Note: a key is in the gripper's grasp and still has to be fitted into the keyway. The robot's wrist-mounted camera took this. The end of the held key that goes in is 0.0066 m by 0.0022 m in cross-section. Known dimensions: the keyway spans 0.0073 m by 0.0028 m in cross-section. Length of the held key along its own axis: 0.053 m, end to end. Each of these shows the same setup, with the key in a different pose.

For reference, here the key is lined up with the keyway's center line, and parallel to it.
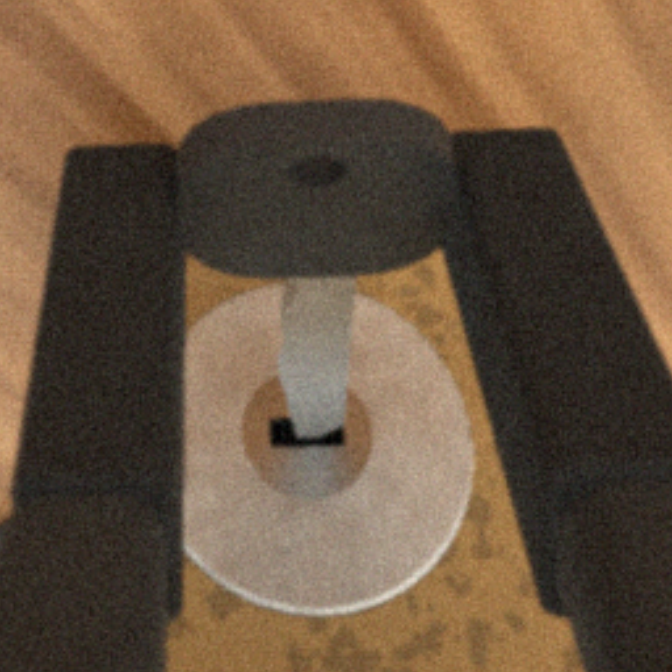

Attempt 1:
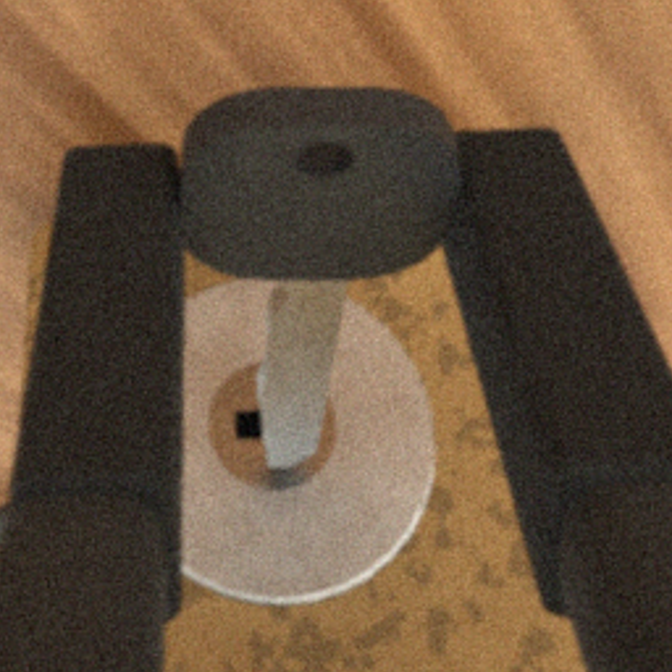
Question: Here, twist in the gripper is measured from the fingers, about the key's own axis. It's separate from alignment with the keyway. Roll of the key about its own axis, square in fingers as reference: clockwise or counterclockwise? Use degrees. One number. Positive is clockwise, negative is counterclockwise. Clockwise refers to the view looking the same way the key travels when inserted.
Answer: -0.1

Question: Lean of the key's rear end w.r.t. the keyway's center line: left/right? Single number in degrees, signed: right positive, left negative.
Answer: 3.9

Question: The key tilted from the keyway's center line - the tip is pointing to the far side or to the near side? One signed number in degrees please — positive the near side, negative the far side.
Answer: 4.4

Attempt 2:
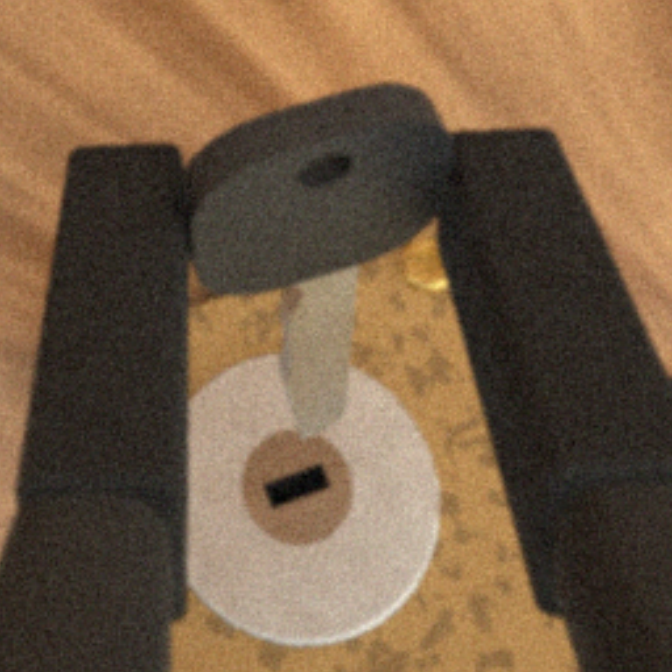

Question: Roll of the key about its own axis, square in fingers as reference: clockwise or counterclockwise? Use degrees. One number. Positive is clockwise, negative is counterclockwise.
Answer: -16.1

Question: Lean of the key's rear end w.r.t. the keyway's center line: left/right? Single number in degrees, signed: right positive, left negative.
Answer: 1.0

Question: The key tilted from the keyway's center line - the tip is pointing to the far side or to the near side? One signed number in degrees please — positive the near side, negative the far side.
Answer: 0.5

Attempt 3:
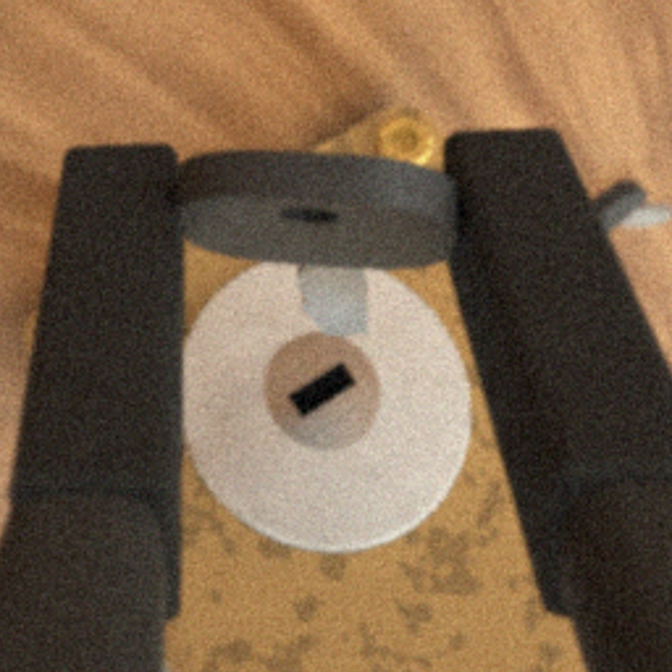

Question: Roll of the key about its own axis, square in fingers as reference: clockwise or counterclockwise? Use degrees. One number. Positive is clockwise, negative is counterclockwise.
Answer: 6.8

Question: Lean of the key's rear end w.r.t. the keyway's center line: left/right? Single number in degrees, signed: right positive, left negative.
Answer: -4.0

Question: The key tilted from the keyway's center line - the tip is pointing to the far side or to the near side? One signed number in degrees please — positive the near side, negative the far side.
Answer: -12.1

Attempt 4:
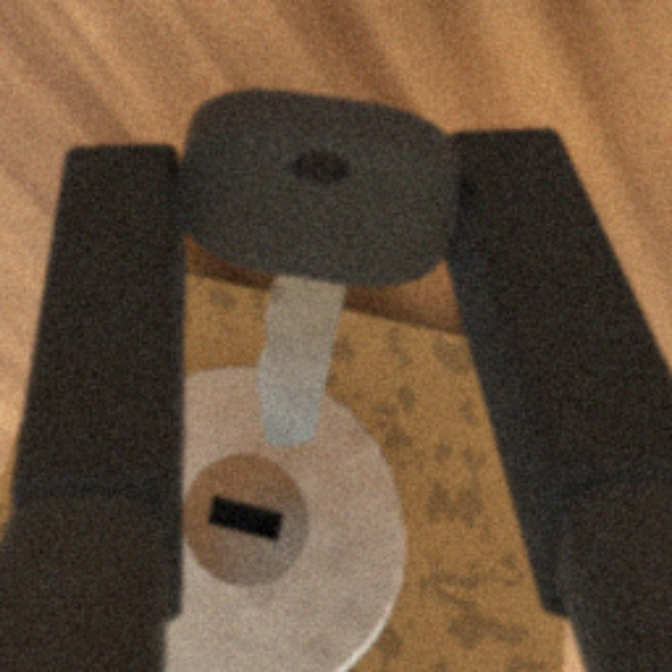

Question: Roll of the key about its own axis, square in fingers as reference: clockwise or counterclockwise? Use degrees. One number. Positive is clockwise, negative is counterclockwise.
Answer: 10.1

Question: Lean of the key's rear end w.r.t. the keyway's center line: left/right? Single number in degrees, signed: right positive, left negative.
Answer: 2.8

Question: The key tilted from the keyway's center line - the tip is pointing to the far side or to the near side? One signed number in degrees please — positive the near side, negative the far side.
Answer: 1.1

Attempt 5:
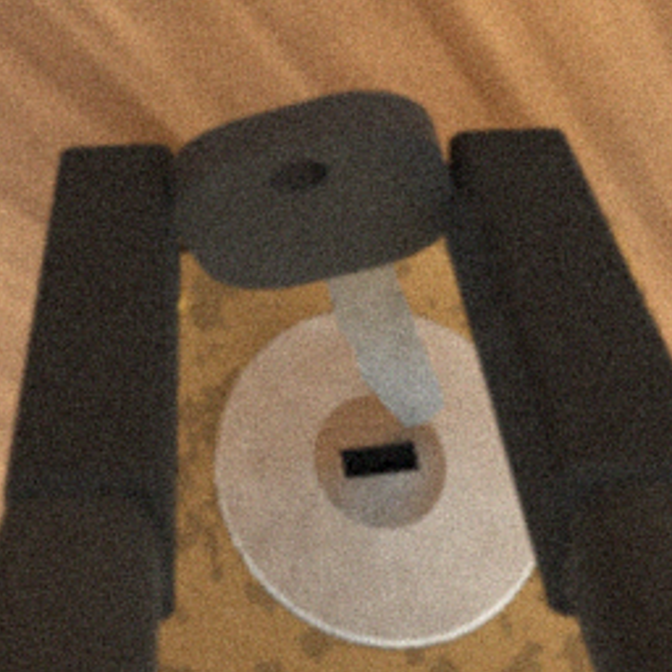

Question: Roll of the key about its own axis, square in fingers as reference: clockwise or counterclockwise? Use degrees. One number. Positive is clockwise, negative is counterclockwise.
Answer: -6.4

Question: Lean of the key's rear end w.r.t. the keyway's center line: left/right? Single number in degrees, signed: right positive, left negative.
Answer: -12.4

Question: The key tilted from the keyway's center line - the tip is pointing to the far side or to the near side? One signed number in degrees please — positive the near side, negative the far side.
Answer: -5.2
